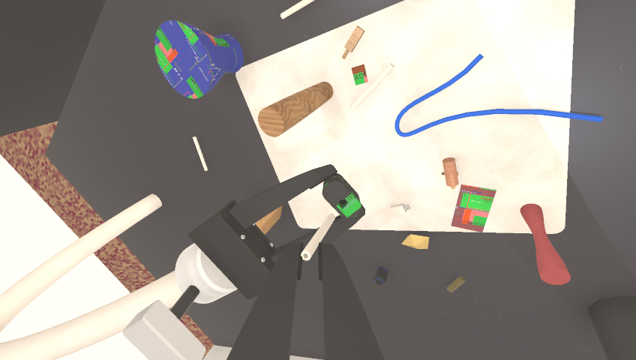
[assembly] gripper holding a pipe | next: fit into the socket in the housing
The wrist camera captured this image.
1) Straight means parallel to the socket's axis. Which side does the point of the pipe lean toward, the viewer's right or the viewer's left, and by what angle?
The viewer's right, 12°
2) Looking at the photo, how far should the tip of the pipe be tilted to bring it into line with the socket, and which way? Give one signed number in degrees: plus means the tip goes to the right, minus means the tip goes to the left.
-12°
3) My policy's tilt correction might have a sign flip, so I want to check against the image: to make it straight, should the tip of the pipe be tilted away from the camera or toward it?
The tip should be tilted toward the camera.
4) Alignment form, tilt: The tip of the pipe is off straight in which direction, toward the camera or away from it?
The tip is off straight by 6° away from the camera.
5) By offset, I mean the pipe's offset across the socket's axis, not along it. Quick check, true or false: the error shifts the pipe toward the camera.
False
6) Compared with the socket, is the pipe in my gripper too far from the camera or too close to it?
It's too far from the camera.
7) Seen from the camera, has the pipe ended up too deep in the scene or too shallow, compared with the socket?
Too deep
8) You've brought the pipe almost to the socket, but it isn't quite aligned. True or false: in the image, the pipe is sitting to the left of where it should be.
True
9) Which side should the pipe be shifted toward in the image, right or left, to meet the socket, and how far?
Right, 10.2 mm
